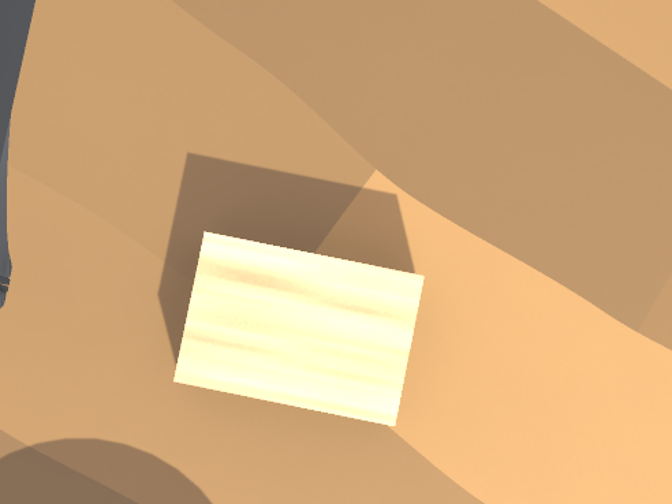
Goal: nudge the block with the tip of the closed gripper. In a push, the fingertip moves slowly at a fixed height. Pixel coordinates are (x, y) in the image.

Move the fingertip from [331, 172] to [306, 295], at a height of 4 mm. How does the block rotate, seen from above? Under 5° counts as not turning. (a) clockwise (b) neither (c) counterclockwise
b
